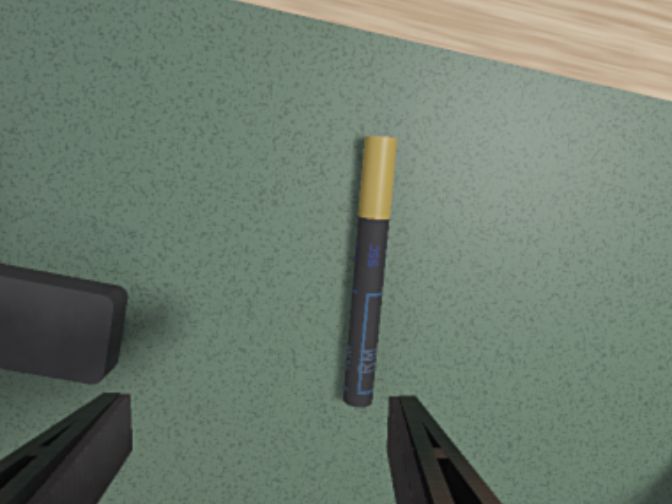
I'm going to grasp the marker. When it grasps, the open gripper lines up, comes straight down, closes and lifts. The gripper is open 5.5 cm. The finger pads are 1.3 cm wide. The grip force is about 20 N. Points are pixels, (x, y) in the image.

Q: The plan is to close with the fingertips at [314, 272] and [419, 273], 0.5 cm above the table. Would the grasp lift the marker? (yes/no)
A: yes
